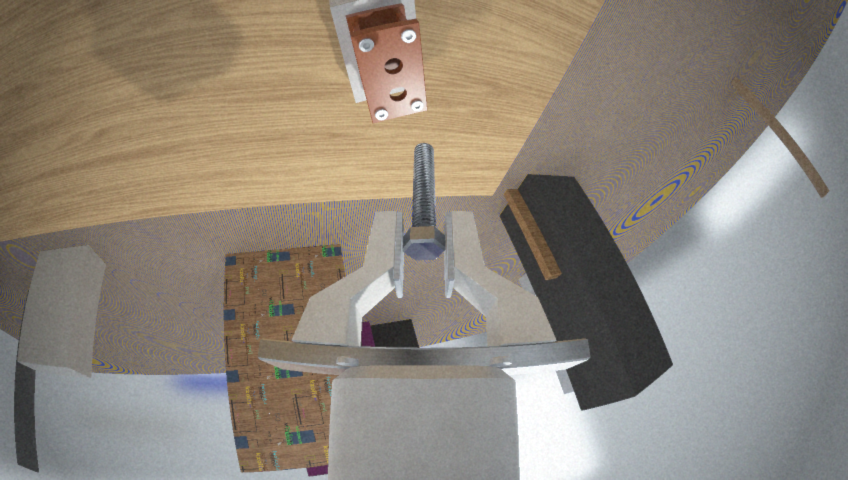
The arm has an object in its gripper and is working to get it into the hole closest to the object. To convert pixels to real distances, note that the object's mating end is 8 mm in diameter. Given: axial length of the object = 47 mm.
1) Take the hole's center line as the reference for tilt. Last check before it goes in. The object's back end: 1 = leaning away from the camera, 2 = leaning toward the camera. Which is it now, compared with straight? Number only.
2
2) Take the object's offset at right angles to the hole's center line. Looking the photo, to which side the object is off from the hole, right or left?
Right
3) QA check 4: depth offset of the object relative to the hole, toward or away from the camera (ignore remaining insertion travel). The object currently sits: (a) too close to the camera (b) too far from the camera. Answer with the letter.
b
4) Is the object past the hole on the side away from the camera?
Yes
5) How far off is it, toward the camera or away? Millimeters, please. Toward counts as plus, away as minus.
-2 mm
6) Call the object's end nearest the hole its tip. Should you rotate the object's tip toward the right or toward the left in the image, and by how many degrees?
Toward the left, 15°
